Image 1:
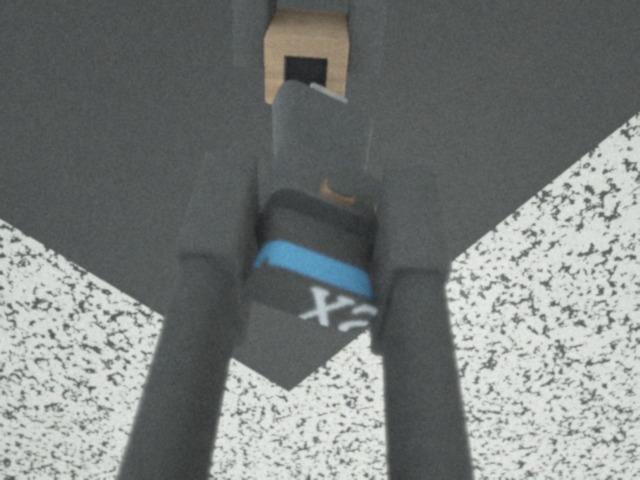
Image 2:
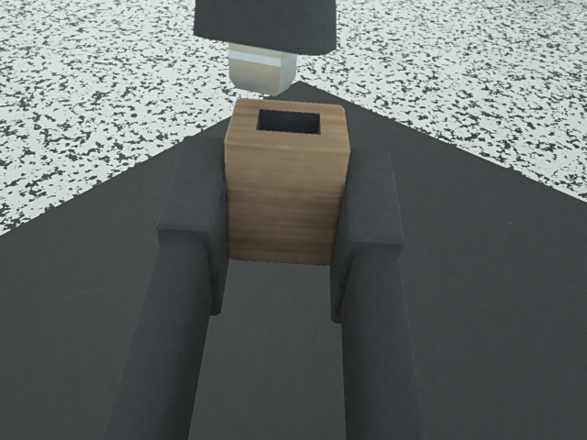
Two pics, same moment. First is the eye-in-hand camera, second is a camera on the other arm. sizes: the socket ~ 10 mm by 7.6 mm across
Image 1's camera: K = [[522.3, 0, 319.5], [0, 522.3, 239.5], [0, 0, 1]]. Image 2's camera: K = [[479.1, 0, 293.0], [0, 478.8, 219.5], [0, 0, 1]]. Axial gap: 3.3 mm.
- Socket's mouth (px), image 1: x=305, y=73
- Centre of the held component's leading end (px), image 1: x=324, y=98
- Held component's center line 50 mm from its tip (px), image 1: x=314, y=249
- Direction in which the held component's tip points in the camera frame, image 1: [0.04, -0.68, 0.73]
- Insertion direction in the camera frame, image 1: [0.03, -0.61, 0.79]
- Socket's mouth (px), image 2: x=289, y=121
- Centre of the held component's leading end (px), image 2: x=262, y=88
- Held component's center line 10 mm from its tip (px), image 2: x=264, y=23
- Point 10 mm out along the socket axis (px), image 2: x=293, y=59
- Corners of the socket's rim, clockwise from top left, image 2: x=259, y=109, x=319, y=113, x=320, y=134, x=255, y=130
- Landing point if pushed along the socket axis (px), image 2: x=261, y=107
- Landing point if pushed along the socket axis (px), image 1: x=324, y=93
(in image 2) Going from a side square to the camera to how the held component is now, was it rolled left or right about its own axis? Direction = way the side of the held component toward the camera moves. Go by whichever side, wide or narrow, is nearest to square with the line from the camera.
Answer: Left
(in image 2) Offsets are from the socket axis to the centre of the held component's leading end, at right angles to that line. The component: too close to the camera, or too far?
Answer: Too far
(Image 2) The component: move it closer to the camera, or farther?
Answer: Closer
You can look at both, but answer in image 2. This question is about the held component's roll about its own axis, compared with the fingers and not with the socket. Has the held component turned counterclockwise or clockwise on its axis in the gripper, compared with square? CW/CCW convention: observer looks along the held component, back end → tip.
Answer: Clockwise
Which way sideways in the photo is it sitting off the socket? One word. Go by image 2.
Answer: left
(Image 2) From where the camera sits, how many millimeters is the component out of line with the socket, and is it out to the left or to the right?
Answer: 4.5 mm, to the left
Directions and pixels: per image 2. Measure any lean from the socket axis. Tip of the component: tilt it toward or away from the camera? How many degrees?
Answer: Away, 5°
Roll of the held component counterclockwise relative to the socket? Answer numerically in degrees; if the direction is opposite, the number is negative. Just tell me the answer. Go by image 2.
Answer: -23
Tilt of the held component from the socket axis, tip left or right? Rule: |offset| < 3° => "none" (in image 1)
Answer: none
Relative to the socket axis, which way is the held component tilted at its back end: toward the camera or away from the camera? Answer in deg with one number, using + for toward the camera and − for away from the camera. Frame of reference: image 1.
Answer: -5
